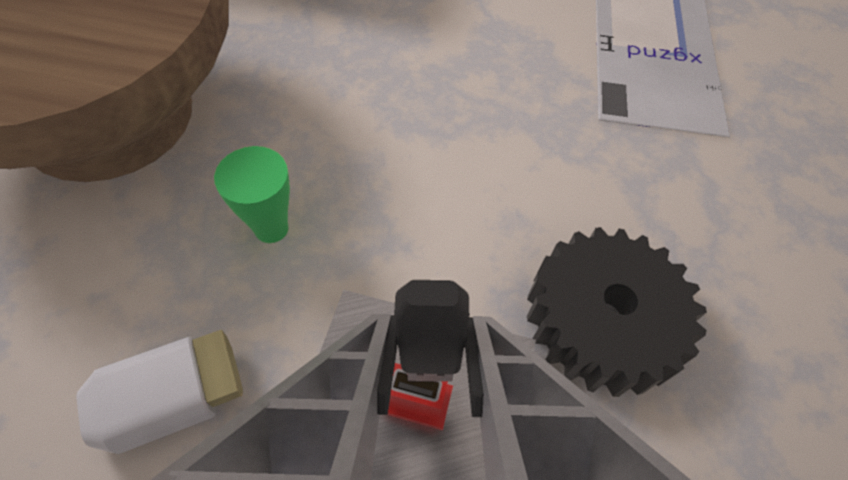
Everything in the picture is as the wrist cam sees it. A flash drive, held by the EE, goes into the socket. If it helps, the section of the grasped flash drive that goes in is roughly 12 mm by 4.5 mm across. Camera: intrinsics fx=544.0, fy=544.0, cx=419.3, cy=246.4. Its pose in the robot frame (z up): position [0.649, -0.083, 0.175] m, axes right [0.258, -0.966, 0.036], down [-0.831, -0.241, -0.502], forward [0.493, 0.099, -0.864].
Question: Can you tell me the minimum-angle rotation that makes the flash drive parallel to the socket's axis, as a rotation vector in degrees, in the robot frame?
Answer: [3, 0, 0]

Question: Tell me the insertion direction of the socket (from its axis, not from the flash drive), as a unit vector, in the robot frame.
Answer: [0.00, 0.00, -1.00]

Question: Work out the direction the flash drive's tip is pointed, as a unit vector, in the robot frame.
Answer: [0.00, -0.05, -1.00]

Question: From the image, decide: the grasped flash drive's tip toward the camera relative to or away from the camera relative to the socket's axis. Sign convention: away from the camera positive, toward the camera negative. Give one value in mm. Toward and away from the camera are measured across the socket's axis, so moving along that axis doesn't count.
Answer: 1.7

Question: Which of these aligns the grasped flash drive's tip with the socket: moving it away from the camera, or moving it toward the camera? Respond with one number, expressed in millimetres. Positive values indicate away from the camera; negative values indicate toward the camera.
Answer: -1.7

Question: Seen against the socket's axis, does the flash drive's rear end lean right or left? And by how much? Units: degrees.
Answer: Left, 3 degrees

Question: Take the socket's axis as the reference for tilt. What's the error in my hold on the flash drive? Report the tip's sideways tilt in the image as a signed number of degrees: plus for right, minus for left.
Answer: 3°

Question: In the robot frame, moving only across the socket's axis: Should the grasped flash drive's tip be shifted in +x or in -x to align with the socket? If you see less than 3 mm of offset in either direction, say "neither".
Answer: neither

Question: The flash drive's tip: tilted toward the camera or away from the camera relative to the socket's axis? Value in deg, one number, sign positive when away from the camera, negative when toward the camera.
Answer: 0

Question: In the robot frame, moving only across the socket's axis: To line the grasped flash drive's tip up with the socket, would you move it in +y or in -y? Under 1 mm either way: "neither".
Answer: +y

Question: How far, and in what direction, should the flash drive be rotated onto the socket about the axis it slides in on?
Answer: 13 degrees clockwise

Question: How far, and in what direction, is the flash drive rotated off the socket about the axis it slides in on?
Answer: 13 degrees counterclockwise
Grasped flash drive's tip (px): (430, 373)
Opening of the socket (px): (416, 385)
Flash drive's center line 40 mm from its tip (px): (431, 312)
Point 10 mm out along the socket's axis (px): (417, 374)
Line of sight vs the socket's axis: 16 degrees
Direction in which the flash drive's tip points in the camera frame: [0.01, 0.51, 0.86]
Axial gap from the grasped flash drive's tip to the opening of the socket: 7.4 mm
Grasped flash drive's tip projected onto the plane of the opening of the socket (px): (429, 381)
